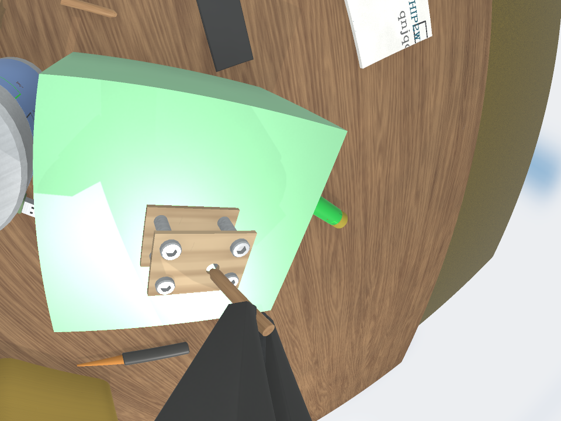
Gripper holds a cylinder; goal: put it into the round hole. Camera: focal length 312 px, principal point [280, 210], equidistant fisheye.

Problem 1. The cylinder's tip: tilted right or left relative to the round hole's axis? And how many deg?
Left, 11°

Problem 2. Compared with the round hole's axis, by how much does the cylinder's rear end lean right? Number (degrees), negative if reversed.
11

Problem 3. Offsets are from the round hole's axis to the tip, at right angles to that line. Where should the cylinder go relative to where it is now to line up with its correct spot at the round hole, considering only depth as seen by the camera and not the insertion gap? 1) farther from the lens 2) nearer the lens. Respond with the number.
1
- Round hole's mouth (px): [212, 269]
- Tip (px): [211, 270]
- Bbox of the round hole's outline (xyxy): [206, 263, 219, 274]
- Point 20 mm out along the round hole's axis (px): [234, 310]
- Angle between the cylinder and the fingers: 43°
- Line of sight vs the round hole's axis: 47°
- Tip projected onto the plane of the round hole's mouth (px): [209, 265]
